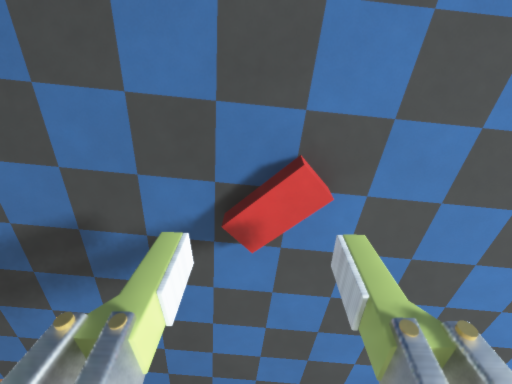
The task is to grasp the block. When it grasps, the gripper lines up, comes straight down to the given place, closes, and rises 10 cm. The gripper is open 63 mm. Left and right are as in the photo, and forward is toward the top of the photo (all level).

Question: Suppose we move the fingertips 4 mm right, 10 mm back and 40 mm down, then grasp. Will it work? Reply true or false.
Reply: true

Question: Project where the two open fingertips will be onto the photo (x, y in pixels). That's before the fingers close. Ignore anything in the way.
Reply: (216, 215) and (320, 217)

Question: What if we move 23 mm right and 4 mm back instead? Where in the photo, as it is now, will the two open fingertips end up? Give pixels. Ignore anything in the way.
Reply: (242, 255) and (383, 258)

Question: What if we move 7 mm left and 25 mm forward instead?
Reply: (165, 199) and (325, 200)
